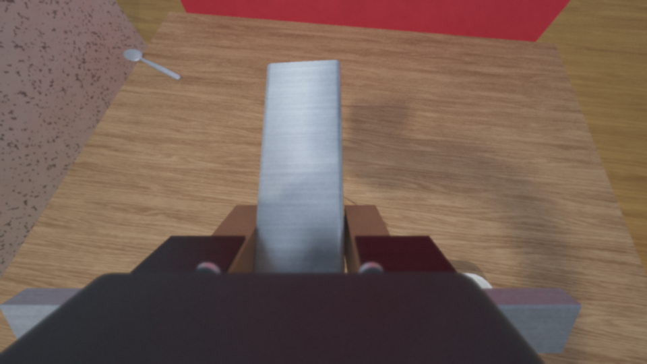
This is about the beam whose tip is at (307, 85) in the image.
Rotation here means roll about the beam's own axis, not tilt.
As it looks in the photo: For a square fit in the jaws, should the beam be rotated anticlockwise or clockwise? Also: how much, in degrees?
clockwise, 4°

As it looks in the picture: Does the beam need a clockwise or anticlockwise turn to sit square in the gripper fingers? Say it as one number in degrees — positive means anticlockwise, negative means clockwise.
-4
